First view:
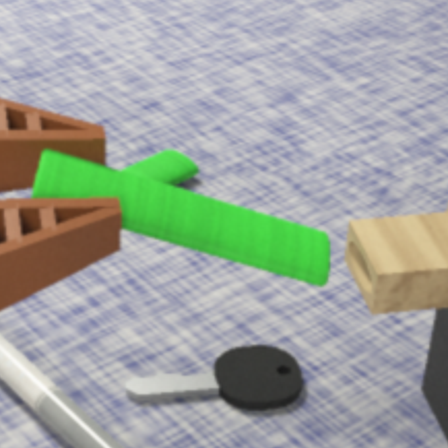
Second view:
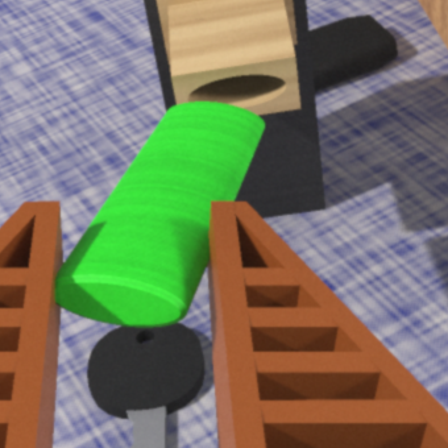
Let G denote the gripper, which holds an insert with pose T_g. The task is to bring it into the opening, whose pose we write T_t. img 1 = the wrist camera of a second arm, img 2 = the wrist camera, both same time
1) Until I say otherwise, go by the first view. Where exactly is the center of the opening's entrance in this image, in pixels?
(360, 266)
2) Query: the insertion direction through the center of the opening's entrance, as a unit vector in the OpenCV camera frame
[0.98, -0.10, 0.15]
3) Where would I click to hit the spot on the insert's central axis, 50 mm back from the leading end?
(123, 199)
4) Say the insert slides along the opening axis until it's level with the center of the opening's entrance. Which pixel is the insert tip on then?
(354, 257)
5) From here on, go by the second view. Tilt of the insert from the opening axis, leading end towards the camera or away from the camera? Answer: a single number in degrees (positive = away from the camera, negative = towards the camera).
18
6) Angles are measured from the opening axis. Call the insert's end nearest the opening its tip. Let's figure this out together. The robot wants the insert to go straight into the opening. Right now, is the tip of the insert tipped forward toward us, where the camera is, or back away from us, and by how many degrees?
Back away from us, 18 degrees.
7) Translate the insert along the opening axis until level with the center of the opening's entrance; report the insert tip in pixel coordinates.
(213, 97)
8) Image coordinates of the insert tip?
(215, 119)
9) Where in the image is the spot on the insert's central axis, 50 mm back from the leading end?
(152, 235)
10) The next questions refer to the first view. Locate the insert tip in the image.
(326, 259)
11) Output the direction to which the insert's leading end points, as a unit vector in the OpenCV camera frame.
[0.95, 0.26, 0.18]
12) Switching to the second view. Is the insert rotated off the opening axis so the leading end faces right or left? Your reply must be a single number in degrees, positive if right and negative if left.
12
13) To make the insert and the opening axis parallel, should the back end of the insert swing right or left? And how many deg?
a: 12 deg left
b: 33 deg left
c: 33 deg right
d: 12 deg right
d
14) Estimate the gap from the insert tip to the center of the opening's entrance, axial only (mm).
7.0 mm
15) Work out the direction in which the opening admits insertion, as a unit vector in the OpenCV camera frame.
[0.00, -0.66, 0.75]
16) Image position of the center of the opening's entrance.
(236, 92)
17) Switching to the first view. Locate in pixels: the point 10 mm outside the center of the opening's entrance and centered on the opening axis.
(318, 270)
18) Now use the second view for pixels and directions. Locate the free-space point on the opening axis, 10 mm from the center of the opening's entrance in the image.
(240, 124)
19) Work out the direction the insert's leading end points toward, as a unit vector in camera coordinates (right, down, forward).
[0.24, -0.42, 0.88]
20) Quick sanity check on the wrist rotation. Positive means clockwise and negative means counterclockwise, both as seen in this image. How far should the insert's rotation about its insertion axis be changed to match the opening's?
-11°
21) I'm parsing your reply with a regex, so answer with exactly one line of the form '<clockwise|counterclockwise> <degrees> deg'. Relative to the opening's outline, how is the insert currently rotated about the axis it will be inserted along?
clockwise 11 deg
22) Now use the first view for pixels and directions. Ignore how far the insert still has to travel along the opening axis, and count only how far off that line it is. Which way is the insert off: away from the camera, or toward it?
away
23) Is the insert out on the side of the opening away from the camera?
Yes
